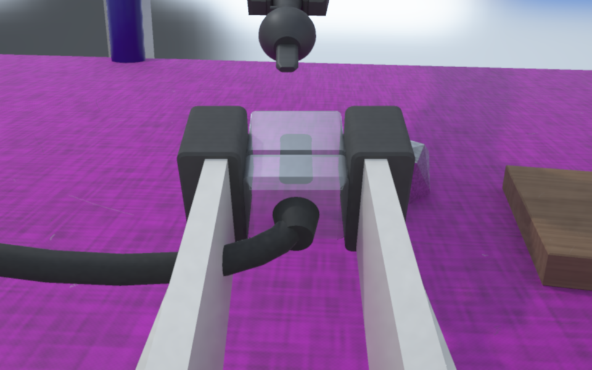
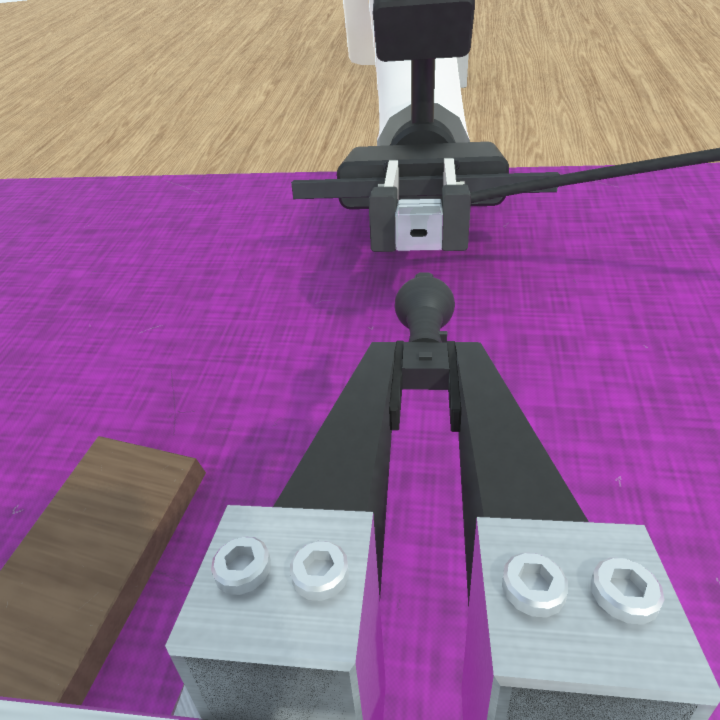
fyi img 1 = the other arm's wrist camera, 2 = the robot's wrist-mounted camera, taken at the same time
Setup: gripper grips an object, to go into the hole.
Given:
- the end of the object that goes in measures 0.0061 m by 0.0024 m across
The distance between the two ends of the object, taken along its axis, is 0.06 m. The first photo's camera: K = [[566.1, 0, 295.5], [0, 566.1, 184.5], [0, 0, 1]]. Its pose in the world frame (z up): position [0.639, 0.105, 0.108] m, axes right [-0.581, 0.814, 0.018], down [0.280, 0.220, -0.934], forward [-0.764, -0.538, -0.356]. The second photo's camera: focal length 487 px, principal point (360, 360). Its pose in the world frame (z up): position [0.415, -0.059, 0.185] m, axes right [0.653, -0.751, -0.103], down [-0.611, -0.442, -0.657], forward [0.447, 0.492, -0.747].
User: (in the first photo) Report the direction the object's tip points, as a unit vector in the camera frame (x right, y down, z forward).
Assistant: [0.01, 0.61, -0.79]
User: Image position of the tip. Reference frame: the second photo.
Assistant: (424, 274)
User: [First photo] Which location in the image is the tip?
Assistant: (287, 69)
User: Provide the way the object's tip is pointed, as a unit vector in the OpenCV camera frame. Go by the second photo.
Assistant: [0.11, -0.53, 0.84]
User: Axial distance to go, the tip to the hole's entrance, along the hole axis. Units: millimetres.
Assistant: 37.2 mm
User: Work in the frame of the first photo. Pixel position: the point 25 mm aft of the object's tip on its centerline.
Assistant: (287, 31)
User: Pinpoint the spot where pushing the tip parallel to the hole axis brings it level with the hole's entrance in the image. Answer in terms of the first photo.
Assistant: (284, 148)
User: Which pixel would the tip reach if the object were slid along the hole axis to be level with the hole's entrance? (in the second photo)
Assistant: (424, 238)
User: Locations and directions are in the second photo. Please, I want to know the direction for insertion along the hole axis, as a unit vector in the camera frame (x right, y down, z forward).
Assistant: [0.12, -0.53, 0.84]
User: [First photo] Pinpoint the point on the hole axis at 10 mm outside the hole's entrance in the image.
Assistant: (296, 115)
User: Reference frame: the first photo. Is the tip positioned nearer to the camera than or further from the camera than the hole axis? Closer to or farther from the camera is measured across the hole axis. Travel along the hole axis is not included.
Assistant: Further
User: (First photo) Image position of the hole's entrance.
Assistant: (296, 140)
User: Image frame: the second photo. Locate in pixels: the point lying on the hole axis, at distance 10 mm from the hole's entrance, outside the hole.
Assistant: (418, 241)
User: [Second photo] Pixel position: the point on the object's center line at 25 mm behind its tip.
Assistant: (424, 308)
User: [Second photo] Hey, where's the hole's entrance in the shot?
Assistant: (418, 232)
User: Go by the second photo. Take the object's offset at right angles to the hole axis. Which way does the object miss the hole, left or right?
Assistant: right
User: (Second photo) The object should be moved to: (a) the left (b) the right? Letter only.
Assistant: a
